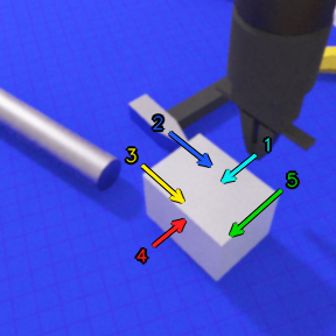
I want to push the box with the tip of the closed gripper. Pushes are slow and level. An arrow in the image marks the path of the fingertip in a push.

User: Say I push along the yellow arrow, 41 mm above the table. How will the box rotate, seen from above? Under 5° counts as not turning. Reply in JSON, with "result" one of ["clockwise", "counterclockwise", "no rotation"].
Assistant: {"result": "counterclockwise"}
